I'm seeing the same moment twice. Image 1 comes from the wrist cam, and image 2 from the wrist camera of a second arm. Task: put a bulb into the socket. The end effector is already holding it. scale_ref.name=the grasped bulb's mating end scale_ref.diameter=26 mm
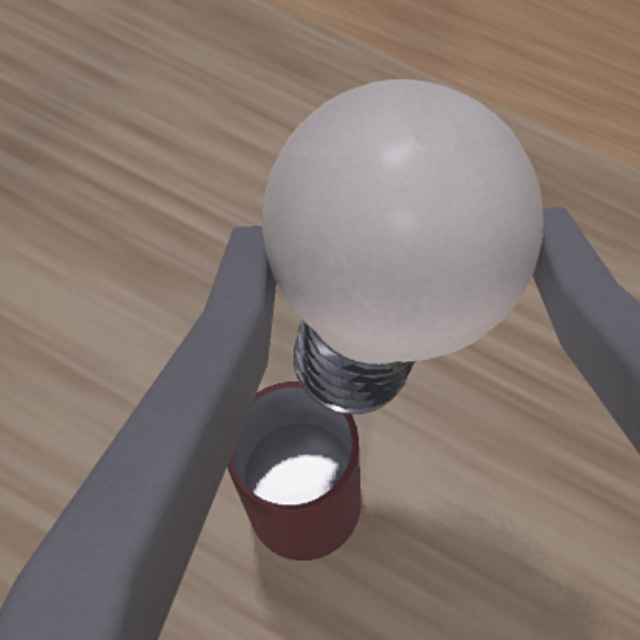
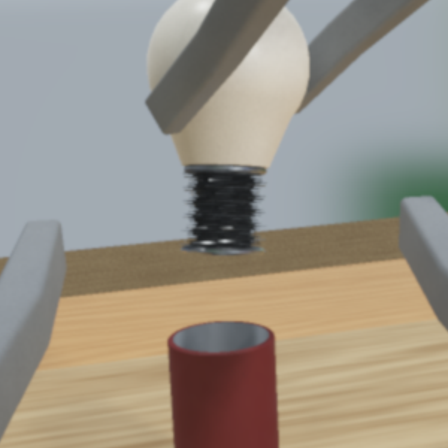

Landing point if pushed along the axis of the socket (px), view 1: (351, 393)
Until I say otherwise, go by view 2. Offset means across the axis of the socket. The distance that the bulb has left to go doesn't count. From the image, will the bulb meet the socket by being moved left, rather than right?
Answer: Yes
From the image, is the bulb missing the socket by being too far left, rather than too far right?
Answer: No
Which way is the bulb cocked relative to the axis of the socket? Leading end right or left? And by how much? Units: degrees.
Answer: Left, 4.5°
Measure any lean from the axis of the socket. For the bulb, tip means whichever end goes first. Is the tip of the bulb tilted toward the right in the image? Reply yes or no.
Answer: no
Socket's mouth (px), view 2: (221, 336)
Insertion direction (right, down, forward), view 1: [-0.03, 0.49, 0.87]
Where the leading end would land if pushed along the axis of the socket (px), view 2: (225, 317)
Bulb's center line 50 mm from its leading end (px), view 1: (396, 238)
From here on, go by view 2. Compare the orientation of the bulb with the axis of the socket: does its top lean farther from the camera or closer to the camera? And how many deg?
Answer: Farther, 10.5°
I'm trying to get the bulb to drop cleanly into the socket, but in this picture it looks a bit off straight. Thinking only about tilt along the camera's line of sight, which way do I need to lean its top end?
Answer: Toward the camera
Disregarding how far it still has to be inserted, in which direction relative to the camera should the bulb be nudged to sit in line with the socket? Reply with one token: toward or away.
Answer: toward
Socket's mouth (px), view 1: (292, 444)
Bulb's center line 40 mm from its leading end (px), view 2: (226, 119)
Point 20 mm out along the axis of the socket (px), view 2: (217, 267)
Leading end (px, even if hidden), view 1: (350, 362)
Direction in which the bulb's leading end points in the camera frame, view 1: [-0.21, 0.55, 0.81]
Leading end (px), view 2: (222, 253)
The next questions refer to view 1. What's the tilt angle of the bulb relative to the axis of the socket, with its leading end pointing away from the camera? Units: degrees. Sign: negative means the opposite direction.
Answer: -3.1
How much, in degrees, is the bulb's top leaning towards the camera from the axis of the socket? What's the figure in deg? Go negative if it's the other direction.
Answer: -3.1
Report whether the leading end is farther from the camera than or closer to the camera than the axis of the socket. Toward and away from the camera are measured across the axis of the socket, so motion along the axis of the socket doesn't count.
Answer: Farther
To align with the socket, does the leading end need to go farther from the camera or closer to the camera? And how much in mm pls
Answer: Closer, 10.0 mm
